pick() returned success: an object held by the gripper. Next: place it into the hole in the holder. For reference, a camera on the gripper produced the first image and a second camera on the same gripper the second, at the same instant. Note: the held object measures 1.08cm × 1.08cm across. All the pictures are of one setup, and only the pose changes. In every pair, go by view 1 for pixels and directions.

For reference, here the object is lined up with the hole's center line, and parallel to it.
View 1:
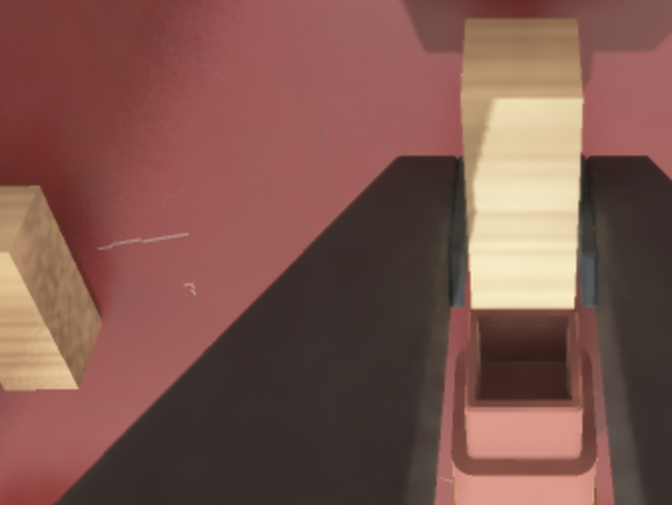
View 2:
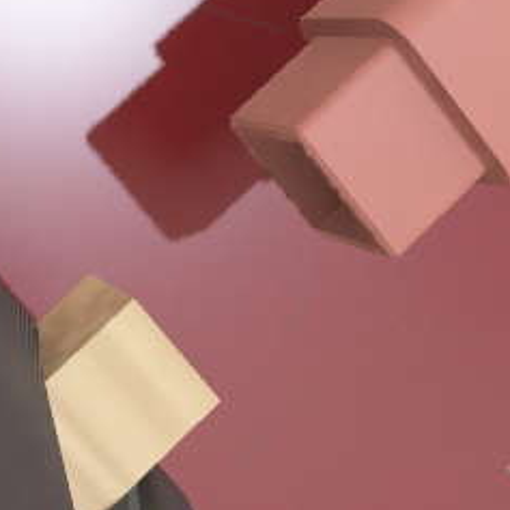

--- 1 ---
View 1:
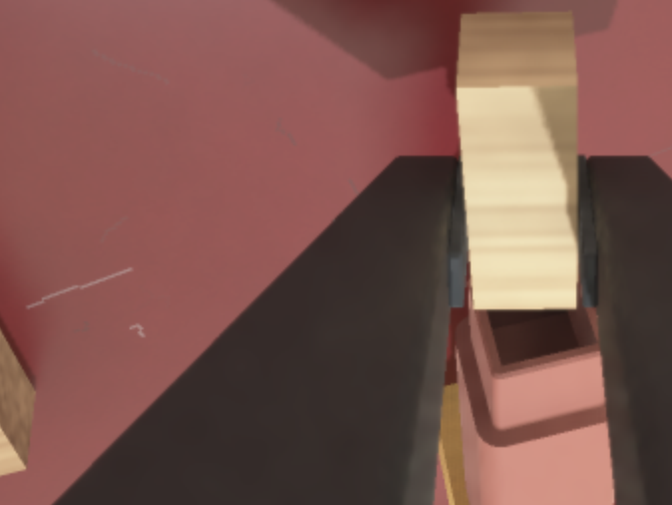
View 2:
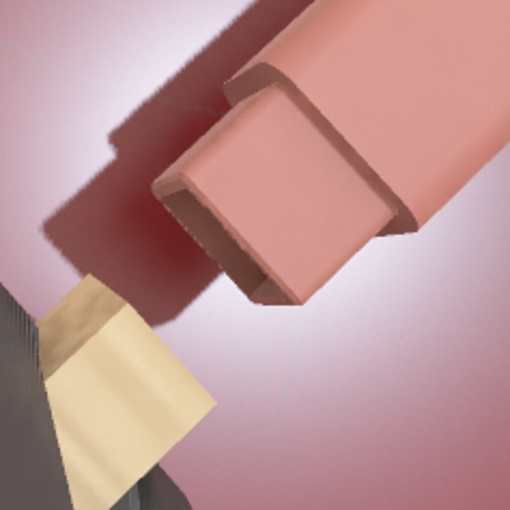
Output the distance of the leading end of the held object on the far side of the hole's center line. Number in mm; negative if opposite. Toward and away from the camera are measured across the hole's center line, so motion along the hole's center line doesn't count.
-0.6
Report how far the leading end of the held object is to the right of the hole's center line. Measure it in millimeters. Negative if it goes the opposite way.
-1.4
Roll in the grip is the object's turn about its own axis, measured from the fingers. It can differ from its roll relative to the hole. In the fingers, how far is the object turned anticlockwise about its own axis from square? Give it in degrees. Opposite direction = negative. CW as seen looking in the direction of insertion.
0
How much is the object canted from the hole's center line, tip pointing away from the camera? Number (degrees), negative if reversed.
-3
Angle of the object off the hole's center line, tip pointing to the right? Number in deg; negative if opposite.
1
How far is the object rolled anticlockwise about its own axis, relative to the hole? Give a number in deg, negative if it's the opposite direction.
-14
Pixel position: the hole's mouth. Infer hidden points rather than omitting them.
(536, 312)

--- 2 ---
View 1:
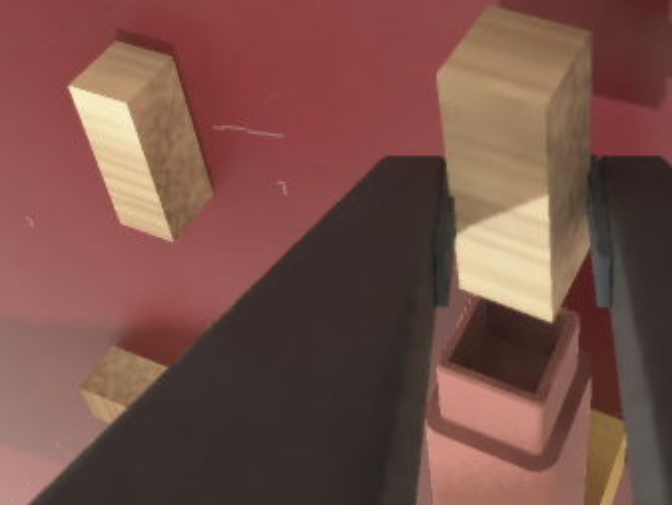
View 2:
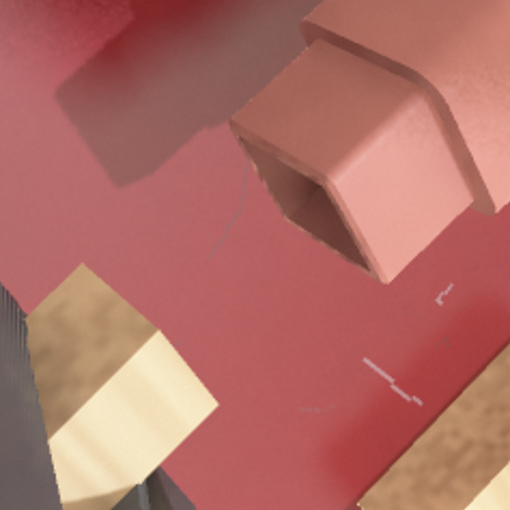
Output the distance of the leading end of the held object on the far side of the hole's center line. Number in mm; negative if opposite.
-2.4
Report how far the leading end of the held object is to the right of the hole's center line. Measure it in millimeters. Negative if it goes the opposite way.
2.0
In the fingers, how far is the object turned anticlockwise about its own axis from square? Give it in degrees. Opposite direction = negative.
-25
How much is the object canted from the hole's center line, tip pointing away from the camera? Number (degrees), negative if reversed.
-1
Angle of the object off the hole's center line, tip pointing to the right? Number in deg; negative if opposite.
2
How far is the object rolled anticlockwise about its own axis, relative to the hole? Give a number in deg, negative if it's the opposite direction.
-2
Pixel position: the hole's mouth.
(509, 338)

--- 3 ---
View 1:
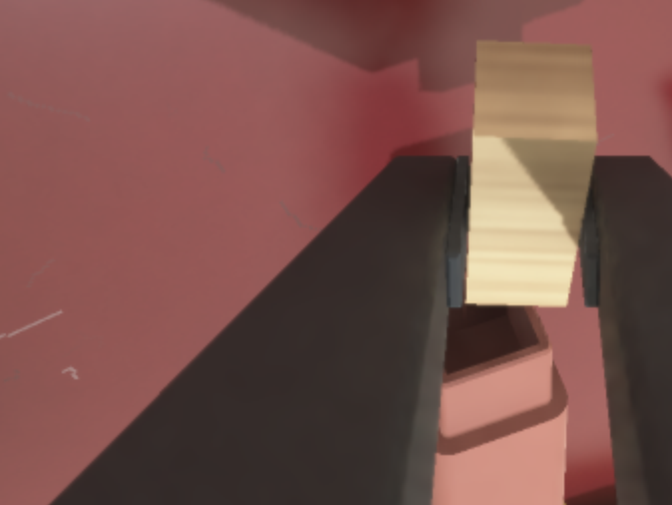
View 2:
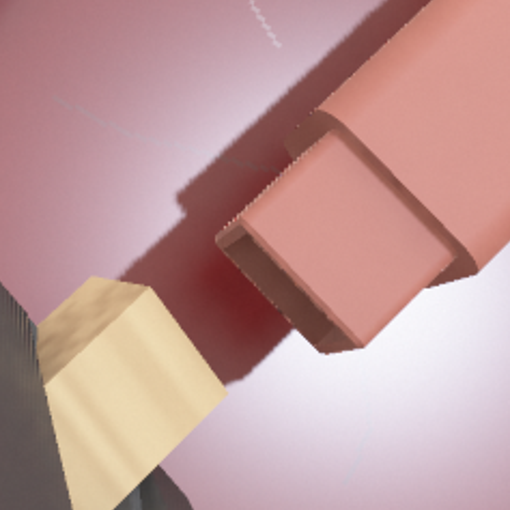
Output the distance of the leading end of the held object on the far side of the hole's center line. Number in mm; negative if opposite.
0.7
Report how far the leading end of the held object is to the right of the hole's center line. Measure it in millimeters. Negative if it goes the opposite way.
4.6
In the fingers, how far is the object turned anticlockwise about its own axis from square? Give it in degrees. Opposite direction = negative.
0
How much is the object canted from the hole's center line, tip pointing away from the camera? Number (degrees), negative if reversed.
8
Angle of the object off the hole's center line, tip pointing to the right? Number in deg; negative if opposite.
-3
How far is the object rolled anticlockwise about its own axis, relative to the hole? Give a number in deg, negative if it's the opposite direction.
-20
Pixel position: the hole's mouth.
(478, 318)

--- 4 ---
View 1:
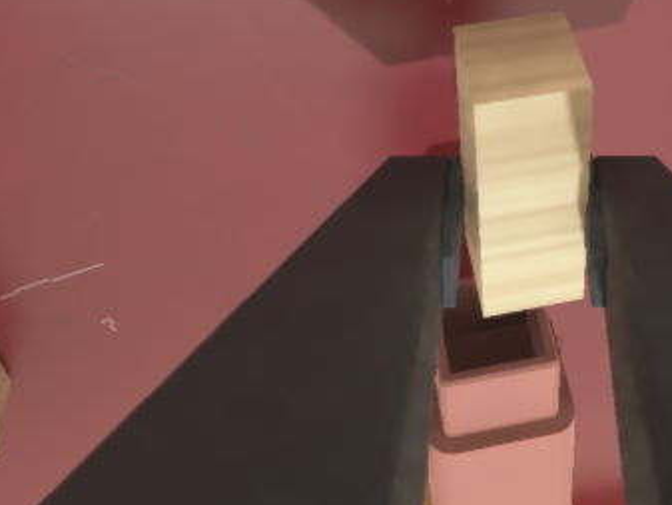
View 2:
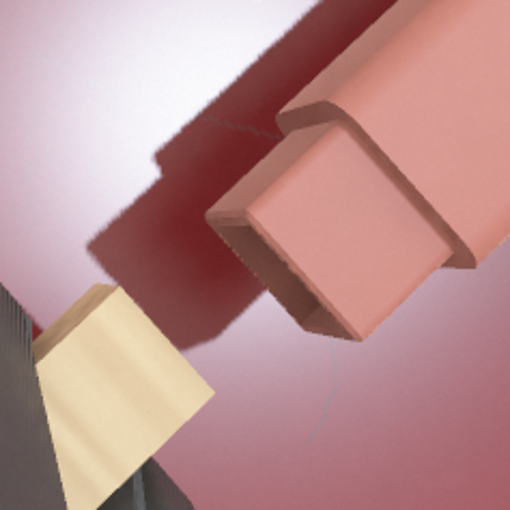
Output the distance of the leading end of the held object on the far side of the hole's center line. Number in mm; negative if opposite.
-0.5
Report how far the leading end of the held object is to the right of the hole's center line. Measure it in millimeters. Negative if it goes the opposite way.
3.9
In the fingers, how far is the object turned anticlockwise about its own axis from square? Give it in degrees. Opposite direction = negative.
12
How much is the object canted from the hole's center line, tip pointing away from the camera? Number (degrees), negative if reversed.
0
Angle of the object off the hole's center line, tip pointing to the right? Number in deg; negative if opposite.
0
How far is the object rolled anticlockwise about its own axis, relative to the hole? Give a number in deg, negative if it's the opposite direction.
0
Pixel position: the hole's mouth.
(489, 322)

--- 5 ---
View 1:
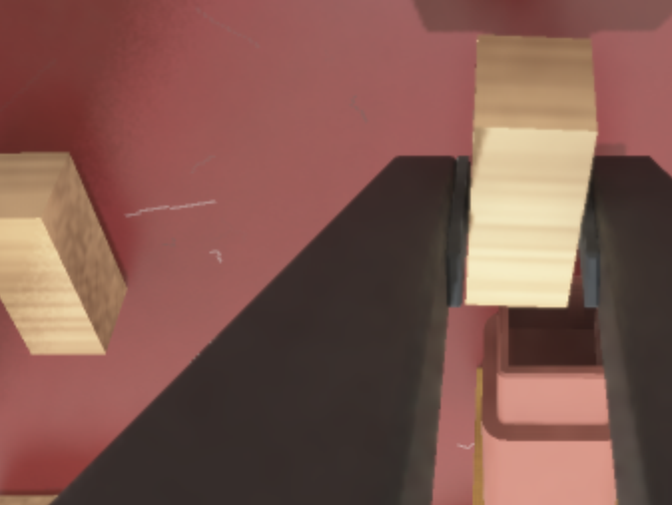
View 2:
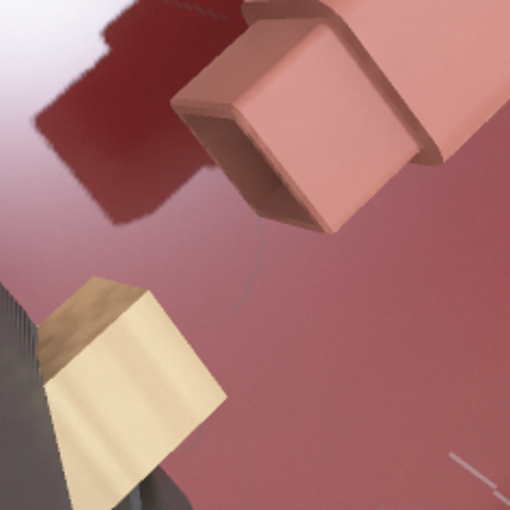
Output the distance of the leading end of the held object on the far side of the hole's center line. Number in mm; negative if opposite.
-1.9
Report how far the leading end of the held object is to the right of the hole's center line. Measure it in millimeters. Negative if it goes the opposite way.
-4.6
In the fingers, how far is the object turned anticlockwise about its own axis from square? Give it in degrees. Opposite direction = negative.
0
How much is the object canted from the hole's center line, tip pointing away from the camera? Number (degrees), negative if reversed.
5
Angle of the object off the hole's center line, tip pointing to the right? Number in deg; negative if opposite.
-3
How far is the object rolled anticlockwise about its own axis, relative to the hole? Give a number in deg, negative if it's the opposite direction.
0
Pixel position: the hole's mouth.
(554, 323)
